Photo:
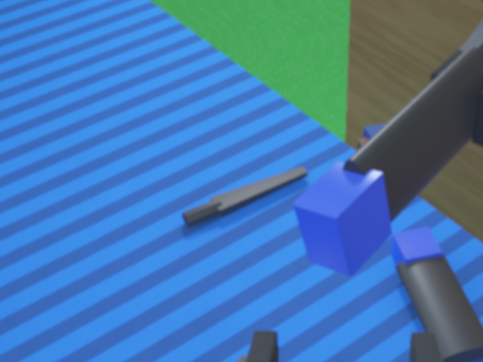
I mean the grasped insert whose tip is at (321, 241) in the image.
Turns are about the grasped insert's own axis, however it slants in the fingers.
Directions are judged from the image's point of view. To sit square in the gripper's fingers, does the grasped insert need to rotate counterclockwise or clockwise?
clockwise

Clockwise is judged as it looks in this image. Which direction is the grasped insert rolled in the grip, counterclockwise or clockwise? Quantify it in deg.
counterclockwise, 12.9°

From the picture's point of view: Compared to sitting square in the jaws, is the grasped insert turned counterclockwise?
yes

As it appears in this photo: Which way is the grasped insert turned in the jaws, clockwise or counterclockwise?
counterclockwise

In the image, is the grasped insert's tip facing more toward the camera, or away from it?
toward
